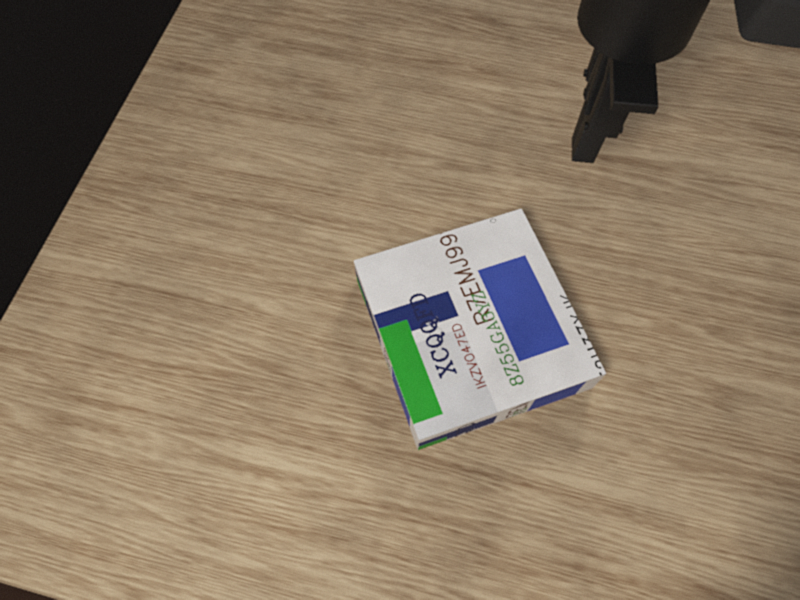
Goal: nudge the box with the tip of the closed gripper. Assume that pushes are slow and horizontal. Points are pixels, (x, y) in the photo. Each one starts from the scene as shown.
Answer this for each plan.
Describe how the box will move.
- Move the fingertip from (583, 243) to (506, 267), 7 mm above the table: It slides, and turns counterclockwise by about 10° (seen from above).
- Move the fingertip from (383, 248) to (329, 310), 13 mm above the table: It slides, and turns counterclockwise by about 15° (seen from above).
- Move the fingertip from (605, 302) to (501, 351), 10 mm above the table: It slides, and turns clockwise by about 25° (seen from above).
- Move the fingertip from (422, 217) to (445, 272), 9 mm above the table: It slides along with almost no turn.
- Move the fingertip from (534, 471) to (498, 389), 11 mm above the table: It slides along with almost no turn.
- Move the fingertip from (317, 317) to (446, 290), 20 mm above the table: It slides, and turns clockwise by about 25° (seen from above).
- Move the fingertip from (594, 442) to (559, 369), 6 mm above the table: It slides, and turns counterclockwise by about 10° (seen from above).
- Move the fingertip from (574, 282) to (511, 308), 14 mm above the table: It slides along with almost no turn.
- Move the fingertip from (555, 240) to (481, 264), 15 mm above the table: It slides, and turns counterclockwise by about 20° (seen from above).
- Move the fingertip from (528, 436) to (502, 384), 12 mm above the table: It slides along with almost no turn.
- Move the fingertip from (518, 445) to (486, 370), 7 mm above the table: It slides along with almost no turn.
